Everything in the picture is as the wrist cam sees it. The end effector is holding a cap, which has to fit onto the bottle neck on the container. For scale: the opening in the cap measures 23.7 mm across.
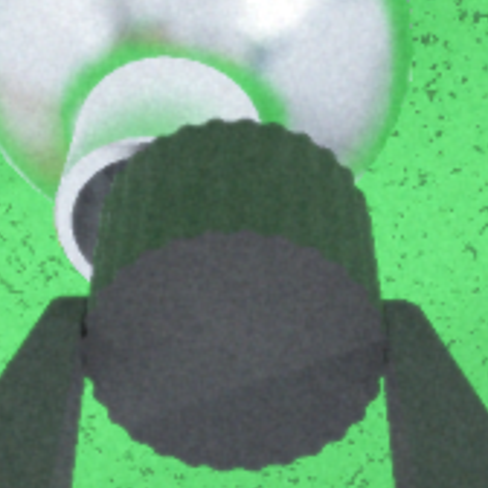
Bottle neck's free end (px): [154, 226]
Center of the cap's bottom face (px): [234, 234]
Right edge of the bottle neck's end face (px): [252, 240]
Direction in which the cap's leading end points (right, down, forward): [0.05, -0.46, 0.89]
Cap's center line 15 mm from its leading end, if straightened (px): [226, 327]
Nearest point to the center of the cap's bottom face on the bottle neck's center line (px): [146, 274]
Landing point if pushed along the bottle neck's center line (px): [239, 188]

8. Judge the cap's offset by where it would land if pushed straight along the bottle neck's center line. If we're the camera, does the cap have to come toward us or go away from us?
away from us

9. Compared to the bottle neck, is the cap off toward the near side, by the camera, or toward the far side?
Toward the near side, 7 mm.

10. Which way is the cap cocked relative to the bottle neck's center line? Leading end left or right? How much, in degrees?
Left, 3 degrees

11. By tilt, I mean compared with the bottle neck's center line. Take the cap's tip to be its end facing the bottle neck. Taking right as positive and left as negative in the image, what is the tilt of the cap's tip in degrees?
-3°

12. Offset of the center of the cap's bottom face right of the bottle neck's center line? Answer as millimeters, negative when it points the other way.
9

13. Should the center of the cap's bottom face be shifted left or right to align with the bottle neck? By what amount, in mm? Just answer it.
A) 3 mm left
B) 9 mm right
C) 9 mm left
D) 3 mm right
C

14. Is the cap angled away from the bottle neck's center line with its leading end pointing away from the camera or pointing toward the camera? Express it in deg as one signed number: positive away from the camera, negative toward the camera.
0

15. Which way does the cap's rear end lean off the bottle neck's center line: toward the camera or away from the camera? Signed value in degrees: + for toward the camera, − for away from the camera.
0
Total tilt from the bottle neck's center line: 3 degrees
